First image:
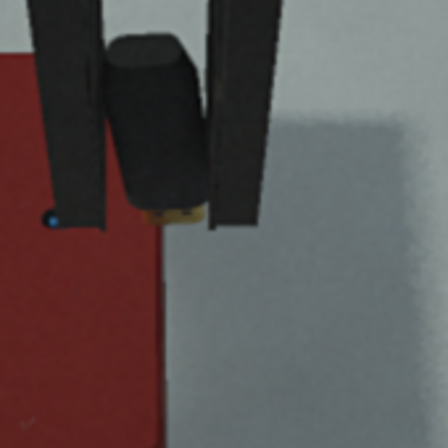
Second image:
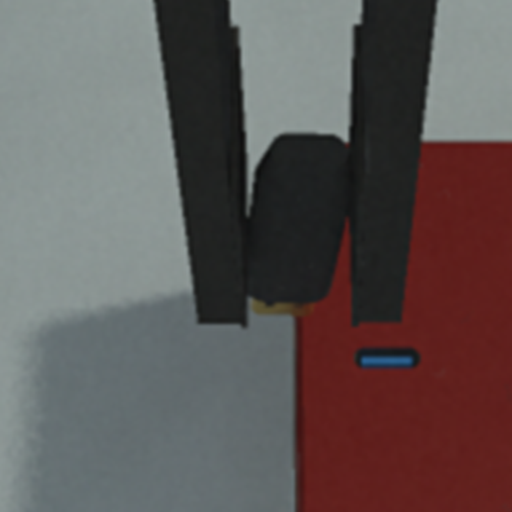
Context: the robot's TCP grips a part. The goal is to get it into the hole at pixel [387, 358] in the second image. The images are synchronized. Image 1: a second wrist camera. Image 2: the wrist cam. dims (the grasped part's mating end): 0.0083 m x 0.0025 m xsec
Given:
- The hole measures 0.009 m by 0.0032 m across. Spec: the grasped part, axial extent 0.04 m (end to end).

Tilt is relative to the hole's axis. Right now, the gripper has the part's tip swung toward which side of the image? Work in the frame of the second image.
Left

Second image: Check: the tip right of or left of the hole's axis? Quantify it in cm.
Left, 1.44 cm

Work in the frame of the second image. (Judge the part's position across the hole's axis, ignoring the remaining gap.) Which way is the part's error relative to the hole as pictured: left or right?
Left

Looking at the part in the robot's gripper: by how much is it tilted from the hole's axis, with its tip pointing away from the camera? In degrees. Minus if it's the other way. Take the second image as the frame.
1

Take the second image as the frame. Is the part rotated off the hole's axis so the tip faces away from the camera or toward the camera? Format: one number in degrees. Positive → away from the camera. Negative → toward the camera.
1

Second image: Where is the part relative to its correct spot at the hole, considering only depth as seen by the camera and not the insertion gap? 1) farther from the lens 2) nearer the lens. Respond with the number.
1

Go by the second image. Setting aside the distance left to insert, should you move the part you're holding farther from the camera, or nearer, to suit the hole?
Nearer
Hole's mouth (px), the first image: (73, 218)
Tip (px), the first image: (174, 217)
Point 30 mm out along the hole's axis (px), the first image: (55, 106)
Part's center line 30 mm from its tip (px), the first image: (152, 96)
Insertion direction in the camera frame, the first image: [0.04, 0.46, 0.89]
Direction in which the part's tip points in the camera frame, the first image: [0.11, 0.48, 0.87]
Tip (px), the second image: (282, 307)
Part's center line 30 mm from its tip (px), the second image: (301, 193)
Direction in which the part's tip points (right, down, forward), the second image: [-0.07, 0.44, 0.90]
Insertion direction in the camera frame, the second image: [0.00, 0.46, 0.89]
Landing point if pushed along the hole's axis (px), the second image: (282, 332)
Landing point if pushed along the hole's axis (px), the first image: (175, 241)
